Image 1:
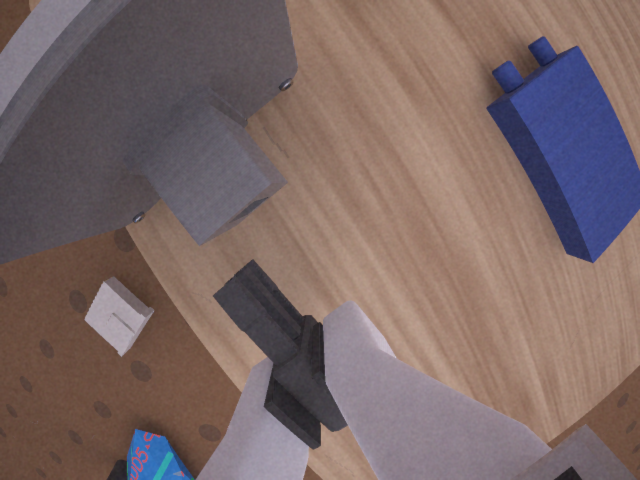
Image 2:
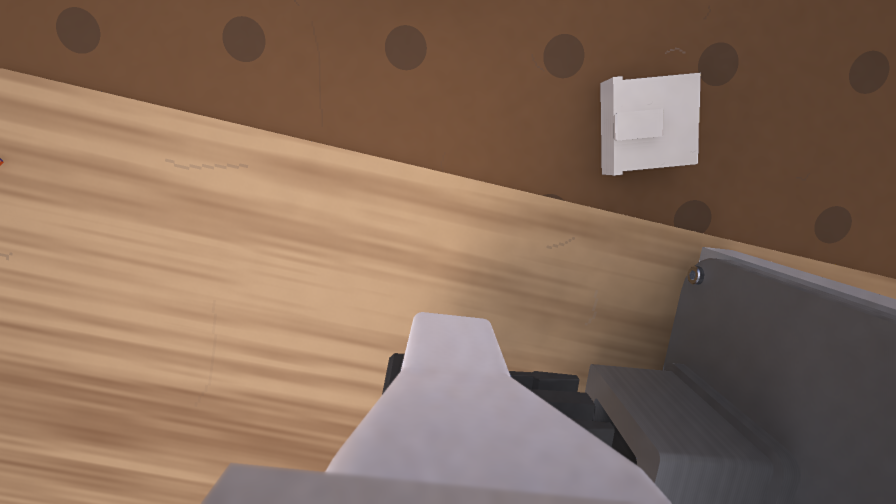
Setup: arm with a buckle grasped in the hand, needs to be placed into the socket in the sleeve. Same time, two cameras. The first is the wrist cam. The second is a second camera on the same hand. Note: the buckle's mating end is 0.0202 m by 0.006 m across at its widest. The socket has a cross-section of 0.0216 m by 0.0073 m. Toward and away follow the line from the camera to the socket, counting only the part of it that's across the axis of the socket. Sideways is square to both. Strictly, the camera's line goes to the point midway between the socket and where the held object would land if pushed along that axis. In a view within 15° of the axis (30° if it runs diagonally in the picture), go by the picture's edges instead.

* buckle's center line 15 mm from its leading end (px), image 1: (279, 326)
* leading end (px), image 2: (590, 412)
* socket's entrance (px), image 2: (610, 439)
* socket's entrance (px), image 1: (250, 208)

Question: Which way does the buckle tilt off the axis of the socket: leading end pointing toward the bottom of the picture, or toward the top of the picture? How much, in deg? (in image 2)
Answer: 1.4 deg up

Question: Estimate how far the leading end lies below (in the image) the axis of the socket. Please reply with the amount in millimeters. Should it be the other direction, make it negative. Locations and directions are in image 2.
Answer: -5

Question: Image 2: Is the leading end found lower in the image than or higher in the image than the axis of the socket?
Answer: higher
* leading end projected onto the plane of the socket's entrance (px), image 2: (637, 416)
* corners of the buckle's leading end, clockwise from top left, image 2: (576, 374), (615, 429), (608, 460), (571, 400)
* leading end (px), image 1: (234, 275)

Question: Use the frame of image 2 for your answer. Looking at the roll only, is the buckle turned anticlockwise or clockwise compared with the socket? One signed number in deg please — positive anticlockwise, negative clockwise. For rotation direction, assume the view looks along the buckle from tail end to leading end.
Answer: +0.6
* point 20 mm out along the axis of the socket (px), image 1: (305, 274)
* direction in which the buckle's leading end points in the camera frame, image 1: [-0.63, -0.77, -0.11]

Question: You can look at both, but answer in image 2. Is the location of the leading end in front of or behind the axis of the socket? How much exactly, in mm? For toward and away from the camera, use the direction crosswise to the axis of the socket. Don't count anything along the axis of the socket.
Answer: 12 mm in front
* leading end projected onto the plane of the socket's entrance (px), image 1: (207, 243)

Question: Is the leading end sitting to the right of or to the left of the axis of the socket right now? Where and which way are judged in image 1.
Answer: left

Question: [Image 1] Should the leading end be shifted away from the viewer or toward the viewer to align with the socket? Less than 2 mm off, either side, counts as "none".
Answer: away

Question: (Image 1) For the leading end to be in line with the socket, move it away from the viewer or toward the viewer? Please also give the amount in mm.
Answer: 4 mm away
